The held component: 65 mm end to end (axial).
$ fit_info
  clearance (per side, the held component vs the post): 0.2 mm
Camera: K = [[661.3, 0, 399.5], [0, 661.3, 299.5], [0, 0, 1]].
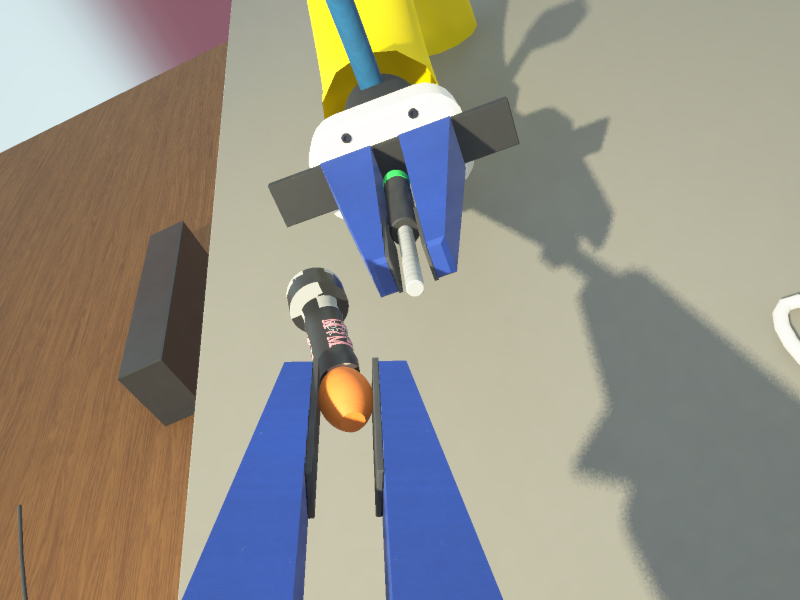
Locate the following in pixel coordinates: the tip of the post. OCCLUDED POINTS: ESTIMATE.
(415, 289)

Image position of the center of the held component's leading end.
(315, 292)

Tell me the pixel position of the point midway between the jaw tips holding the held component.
(346, 379)

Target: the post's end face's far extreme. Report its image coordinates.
(415, 296)

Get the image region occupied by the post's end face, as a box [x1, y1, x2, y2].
[407, 281, 423, 296]

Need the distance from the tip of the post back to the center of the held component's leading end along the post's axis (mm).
2 mm

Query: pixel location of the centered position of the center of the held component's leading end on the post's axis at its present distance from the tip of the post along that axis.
(416, 292)

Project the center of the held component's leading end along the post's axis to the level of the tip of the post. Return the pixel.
(315, 289)

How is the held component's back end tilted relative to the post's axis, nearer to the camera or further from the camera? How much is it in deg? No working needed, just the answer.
Nearer, 1 deg

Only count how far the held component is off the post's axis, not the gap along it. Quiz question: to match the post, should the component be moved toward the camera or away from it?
Away from it

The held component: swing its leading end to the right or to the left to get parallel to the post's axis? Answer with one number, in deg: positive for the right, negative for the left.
+10

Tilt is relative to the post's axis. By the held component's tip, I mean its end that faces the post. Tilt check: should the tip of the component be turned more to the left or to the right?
right
